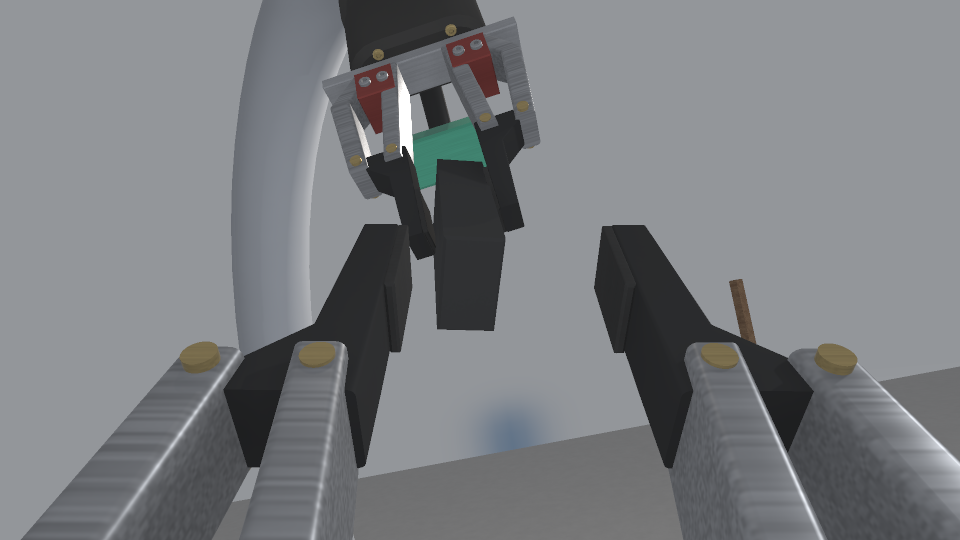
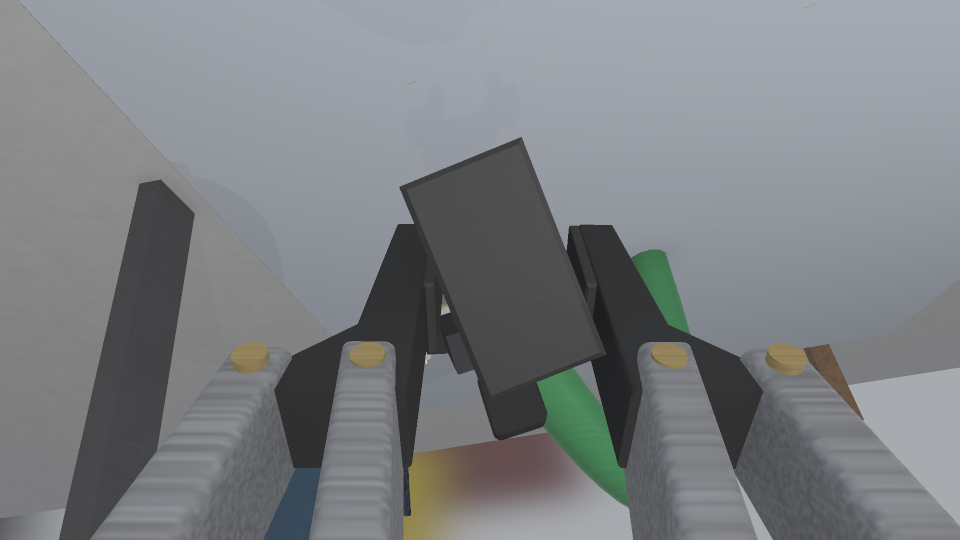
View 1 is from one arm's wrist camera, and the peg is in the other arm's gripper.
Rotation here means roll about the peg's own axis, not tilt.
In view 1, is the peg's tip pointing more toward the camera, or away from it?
Toward
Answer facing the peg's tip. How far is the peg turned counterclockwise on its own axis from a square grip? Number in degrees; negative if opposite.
-22
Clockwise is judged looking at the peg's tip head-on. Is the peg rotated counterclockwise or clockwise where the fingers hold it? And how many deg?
22 degrees clockwise
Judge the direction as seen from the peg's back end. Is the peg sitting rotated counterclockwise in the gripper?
Yes
